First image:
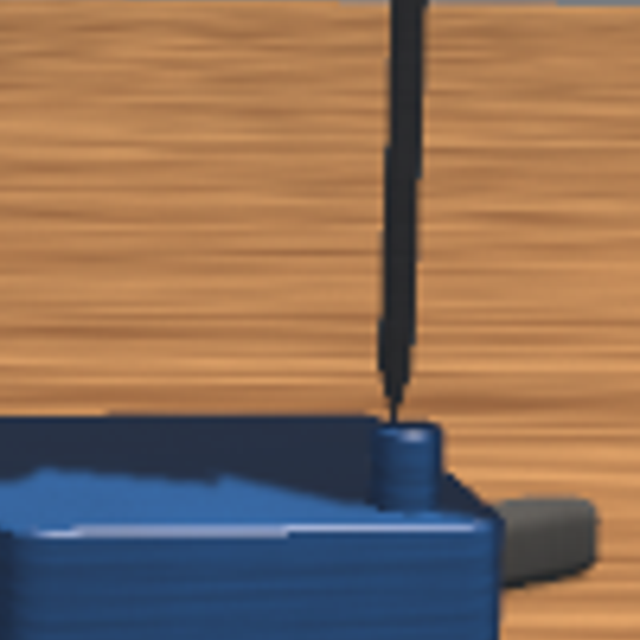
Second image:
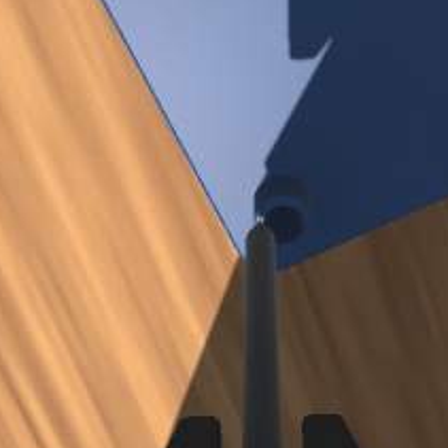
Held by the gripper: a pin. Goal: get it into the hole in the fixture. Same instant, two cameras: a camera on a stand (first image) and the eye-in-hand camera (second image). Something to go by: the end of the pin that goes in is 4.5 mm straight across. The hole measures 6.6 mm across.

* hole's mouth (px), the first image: [406, 425]
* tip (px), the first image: [393, 418]
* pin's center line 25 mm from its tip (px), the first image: [400, 220]
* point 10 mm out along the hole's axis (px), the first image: [409, 347]
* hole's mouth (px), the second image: [283, 224]
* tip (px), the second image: [260, 223]
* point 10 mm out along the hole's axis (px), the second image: [285, 249]
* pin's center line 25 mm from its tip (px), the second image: [260, 290]
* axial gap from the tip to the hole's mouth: 2 mm
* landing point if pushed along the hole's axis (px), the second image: [259, 219]
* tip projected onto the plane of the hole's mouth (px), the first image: [393, 431]
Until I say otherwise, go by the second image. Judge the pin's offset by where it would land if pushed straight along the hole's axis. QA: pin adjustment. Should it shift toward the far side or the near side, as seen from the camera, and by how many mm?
Far side, 1 mm
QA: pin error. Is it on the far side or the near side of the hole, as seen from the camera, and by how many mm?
Near side, 1 mm
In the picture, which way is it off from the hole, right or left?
left
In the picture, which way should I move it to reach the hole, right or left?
right
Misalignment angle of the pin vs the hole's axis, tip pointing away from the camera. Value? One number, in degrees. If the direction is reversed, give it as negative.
0
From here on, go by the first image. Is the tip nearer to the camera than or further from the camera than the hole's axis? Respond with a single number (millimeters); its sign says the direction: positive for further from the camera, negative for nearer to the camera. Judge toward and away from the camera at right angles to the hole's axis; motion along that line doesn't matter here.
-4
